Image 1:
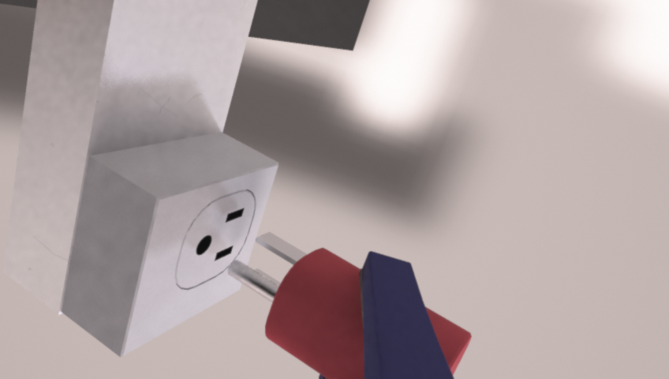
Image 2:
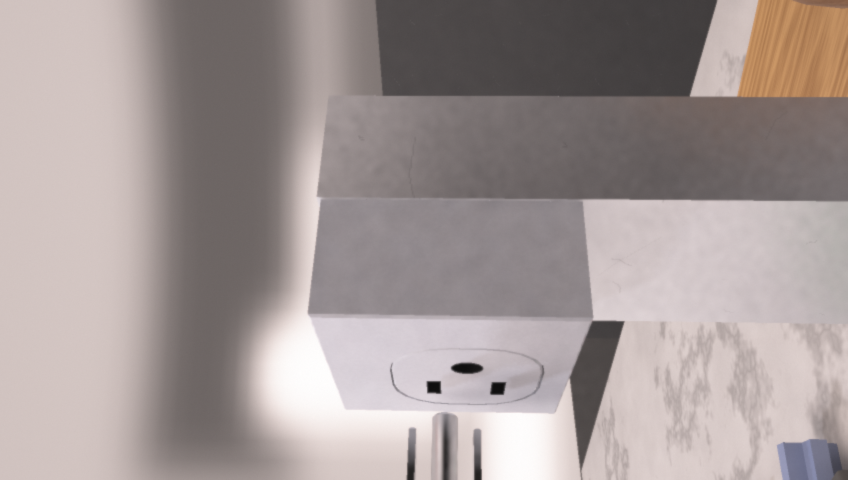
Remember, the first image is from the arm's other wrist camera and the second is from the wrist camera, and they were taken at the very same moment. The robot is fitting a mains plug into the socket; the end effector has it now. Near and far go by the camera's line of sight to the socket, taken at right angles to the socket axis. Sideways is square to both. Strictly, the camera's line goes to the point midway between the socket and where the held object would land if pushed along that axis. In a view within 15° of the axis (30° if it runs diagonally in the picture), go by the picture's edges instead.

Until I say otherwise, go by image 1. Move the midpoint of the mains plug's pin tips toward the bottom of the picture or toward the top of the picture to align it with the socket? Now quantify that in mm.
up, 0.9 mm
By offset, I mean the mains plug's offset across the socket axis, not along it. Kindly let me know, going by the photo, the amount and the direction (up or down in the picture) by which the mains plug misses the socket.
Down, 0.9 mm
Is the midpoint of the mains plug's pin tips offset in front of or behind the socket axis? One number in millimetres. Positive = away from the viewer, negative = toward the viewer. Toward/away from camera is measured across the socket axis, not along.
+5.8
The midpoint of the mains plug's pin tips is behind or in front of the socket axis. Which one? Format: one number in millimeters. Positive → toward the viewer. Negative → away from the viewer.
-5.8
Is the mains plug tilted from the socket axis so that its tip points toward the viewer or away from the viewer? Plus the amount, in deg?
0°
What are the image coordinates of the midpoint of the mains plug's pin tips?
(245, 260)
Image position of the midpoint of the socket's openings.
(217, 239)
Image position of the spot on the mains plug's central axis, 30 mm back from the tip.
(333, 315)
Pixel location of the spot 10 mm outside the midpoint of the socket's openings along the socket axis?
(246, 256)
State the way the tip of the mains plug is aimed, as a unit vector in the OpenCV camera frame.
[-0.83, -0.44, 0.35]
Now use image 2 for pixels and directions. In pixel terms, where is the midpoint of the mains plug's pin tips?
(445, 424)
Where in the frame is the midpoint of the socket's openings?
(466, 379)
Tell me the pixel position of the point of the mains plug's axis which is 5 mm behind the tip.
(444, 450)
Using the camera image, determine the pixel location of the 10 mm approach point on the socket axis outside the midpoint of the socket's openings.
(466, 430)
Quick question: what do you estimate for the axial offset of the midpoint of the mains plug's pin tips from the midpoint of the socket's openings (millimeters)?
7.7 mm
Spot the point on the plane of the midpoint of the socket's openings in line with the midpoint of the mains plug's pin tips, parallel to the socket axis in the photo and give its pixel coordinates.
(445, 386)
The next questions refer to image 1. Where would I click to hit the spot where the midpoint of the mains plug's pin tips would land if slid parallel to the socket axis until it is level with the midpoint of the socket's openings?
(224, 247)
